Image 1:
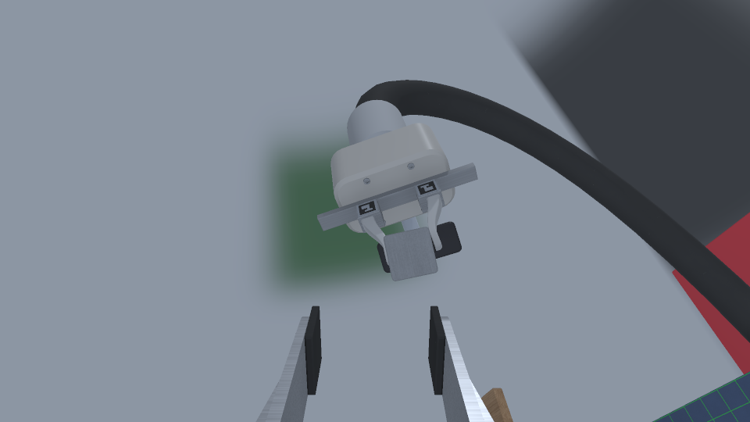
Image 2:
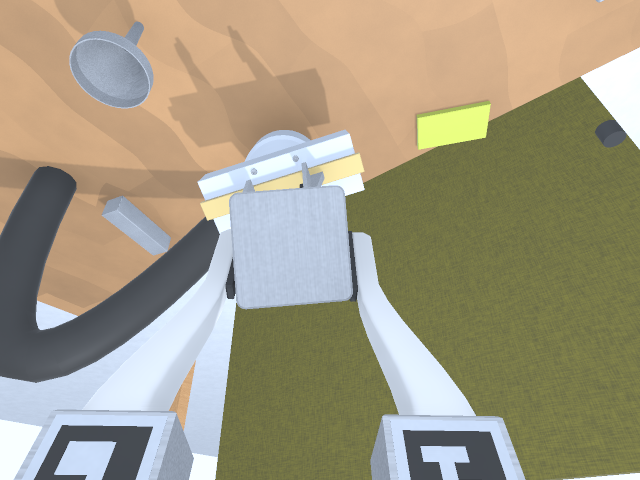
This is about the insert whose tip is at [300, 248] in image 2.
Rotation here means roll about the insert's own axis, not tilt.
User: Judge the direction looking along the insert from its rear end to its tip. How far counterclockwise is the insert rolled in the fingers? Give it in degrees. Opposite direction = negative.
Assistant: +6.0
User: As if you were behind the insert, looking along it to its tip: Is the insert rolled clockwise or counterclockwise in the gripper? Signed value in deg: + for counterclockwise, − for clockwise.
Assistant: +6.0
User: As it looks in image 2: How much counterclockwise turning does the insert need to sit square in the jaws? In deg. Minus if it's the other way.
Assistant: -6.0
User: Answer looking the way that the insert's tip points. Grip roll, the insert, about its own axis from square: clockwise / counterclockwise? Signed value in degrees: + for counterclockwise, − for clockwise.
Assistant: +6.0
